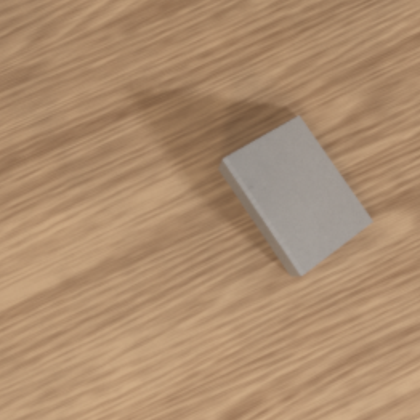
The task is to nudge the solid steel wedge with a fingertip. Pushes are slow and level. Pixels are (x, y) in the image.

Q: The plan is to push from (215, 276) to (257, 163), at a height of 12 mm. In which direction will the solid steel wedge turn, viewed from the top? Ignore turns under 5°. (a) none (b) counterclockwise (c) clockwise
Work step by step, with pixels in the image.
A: In the image, it goes mostly up.
The center of mass is at (287, 200).
The push's line passes left of the center of mass.
Pushing up, left of the center of mass, turns it clockwise.
Answer: c
